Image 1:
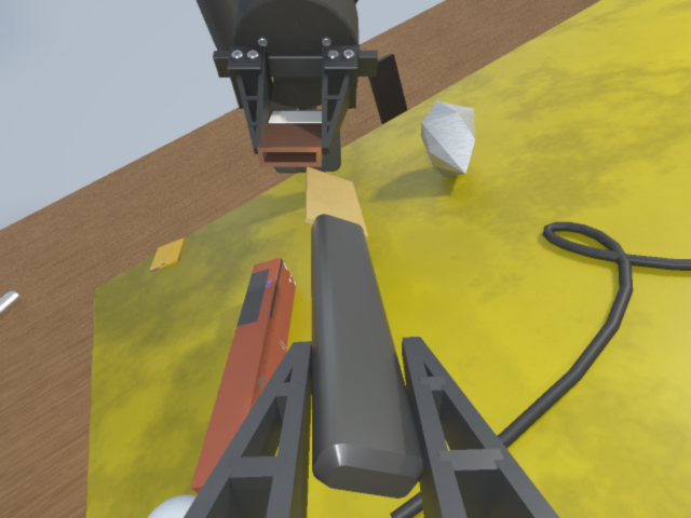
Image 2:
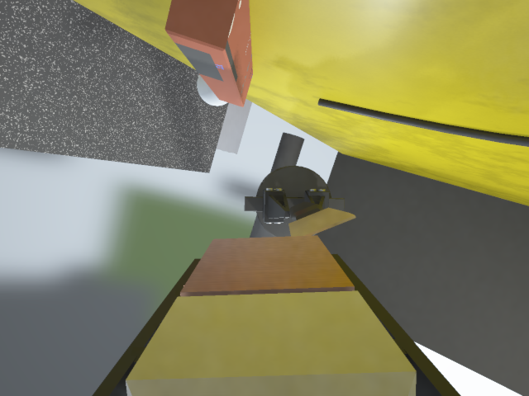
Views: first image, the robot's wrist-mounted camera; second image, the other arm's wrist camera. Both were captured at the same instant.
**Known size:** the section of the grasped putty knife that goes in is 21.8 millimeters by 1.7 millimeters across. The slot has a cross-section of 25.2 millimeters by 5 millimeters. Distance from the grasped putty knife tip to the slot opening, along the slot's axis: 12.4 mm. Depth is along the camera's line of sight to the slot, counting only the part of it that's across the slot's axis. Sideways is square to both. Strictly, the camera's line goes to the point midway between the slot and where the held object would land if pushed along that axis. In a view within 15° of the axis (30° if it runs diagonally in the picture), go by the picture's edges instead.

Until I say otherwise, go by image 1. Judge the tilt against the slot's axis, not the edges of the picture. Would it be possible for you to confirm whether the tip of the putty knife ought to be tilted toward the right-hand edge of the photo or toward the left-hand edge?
It ought to be tilted toward the right-hand edge.
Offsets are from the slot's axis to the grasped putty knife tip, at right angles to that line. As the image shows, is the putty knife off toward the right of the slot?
Yes
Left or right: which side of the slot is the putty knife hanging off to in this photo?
right
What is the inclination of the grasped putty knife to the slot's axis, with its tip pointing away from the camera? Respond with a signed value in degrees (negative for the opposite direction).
7
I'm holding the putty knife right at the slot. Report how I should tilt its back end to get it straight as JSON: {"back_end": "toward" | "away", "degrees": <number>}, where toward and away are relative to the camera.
{"back_end": "away", "degrees": 7}
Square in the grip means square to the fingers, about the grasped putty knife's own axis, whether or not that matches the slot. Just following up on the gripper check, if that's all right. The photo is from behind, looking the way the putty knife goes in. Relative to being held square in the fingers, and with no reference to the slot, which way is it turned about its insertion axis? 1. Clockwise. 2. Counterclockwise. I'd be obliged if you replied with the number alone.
1
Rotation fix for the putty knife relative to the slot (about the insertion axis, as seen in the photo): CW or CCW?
CCW
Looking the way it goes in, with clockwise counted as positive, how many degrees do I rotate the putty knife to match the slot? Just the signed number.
-21
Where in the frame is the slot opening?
[289, 157]
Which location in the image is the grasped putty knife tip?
[329, 175]
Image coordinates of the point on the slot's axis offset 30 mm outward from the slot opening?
[282, 185]
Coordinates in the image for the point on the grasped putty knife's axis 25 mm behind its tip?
[332, 194]
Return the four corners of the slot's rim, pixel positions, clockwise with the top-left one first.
[262, 152], [316, 152], [316, 162], [263, 162]
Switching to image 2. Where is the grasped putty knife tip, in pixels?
[323, 229]
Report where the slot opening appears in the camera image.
[265, 253]
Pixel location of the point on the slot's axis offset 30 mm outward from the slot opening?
[264, 230]
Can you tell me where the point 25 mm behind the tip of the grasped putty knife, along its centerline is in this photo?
[315, 222]
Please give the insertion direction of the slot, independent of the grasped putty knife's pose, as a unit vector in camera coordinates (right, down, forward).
[-0.01, 0.14, -0.99]
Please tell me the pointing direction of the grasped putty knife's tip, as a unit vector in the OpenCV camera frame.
[-0.07, 0.02, -1.00]
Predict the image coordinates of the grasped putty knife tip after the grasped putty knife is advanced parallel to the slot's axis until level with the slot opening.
[332, 238]
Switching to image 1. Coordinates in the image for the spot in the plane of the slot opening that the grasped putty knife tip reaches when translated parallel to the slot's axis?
[330, 164]
